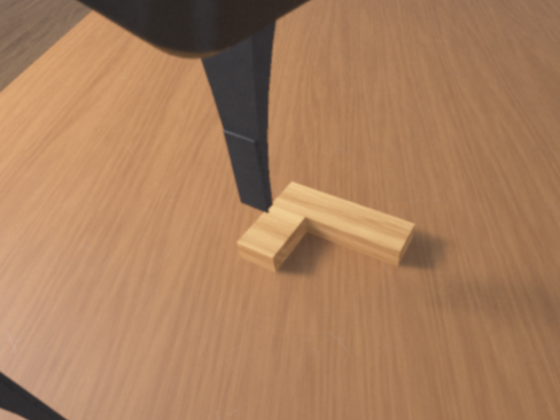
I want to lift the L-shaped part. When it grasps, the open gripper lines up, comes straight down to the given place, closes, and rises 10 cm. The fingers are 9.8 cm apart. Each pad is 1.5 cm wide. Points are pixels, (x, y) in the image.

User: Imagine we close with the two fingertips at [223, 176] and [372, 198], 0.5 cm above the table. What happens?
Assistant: It slips out as the fingers close.
